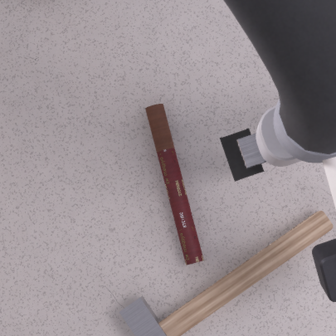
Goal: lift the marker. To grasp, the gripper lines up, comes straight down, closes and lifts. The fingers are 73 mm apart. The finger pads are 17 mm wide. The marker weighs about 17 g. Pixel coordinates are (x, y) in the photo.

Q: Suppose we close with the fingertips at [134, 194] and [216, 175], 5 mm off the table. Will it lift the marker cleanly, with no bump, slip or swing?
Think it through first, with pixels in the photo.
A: Way in: clear.
The fingers overlap it by 11 mm from their tips.
Width at the pads: 15 mm
Once gripped, the pads press on it head-on.
Weight: about 17 g
Center of mass: [174, 183], 1 mm horizontally from the middle of where it's gripped
The pads can hold that.
Answer: Yes.
